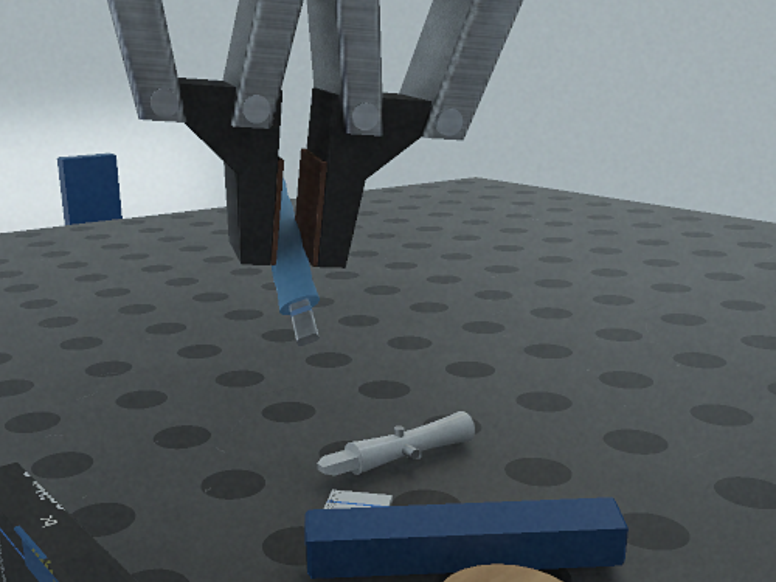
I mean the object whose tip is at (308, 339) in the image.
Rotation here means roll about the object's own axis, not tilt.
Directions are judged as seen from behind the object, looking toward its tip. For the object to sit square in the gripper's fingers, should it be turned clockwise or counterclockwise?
counterclockwise
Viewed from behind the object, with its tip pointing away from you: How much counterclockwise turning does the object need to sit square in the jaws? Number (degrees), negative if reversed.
26
